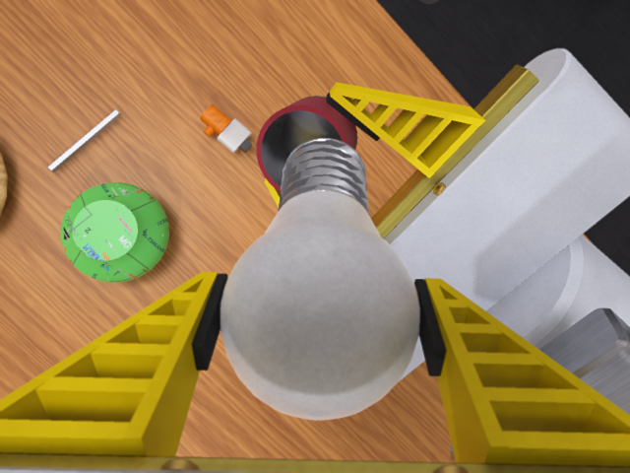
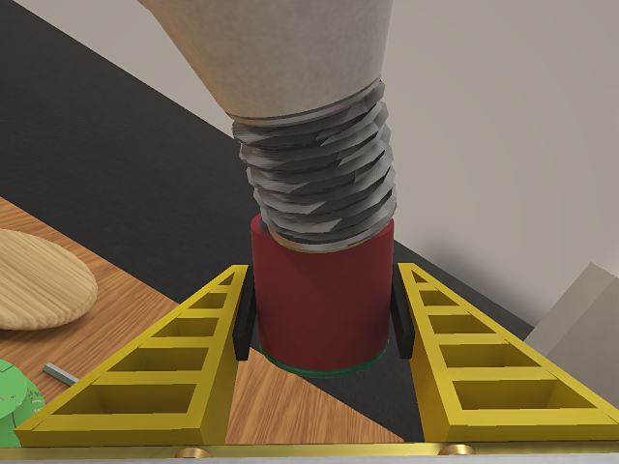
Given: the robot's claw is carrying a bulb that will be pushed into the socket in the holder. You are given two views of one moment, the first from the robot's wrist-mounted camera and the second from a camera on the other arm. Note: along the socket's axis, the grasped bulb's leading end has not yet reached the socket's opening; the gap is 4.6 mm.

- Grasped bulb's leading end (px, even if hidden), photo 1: (324, 171)
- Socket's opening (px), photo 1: (302, 154)
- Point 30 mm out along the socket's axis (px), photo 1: (278, 180)
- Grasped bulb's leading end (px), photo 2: (331, 211)
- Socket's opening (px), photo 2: (322, 220)
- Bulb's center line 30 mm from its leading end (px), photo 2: (293, 52)
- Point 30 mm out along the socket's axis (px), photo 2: (320, 71)
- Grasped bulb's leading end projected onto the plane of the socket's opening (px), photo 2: (331, 233)
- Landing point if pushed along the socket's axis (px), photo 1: (326, 167)
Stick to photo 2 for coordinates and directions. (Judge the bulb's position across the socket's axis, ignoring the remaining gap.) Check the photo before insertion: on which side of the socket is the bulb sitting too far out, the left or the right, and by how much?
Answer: The right, 1.9 mm
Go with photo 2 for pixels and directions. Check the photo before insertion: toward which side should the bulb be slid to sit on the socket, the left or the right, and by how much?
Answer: The left, 1.9 mm
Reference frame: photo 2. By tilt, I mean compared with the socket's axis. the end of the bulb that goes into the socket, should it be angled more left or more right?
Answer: left
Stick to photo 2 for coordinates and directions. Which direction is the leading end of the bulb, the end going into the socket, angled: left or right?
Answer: right
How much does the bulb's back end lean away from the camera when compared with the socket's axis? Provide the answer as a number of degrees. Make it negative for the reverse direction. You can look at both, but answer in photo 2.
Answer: -19
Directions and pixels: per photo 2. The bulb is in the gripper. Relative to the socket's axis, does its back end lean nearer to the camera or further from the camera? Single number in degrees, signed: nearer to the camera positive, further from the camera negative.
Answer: 19
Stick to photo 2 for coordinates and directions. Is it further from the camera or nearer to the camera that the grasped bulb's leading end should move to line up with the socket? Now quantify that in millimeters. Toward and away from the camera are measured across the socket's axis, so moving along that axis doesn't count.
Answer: Further, 8.8 mm
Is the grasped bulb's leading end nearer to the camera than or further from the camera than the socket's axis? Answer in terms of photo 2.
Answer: Nearer
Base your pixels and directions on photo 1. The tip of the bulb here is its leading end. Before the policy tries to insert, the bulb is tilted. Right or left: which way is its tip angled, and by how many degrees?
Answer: Left, 7 degrees
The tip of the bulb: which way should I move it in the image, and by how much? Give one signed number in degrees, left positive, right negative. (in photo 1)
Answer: -7°
